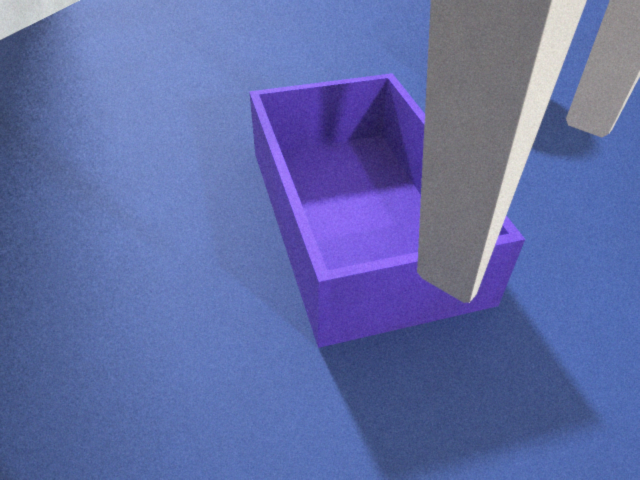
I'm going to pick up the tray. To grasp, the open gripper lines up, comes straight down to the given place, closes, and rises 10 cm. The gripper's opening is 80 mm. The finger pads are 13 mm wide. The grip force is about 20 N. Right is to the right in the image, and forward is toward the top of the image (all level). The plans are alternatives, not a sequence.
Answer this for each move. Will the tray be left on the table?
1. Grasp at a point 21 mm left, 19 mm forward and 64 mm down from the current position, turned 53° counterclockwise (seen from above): No
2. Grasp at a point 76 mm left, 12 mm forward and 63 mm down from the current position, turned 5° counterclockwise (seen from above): No
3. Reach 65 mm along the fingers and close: Yes
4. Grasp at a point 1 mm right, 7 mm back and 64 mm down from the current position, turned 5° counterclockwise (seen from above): Yes
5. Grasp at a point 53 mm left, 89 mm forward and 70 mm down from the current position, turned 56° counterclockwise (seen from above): Yes
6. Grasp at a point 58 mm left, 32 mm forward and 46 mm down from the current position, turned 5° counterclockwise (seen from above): No
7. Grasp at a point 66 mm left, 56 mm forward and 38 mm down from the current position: Yes
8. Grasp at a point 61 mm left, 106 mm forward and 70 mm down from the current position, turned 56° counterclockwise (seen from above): No
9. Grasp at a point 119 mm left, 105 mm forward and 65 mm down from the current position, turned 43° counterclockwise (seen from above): Yes
